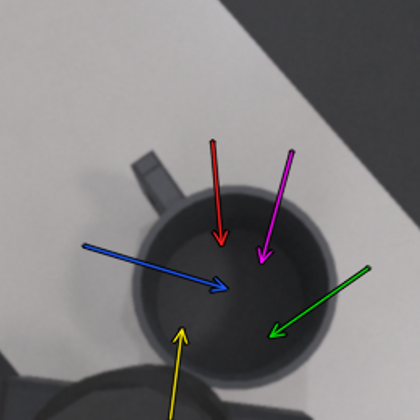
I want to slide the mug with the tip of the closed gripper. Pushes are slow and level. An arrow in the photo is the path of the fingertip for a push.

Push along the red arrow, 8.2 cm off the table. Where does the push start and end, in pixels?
From (212, 141) to (221, 244)

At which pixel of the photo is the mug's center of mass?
(224, 285)

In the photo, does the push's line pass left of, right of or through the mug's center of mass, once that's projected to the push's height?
Through it

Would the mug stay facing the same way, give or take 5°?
Yes
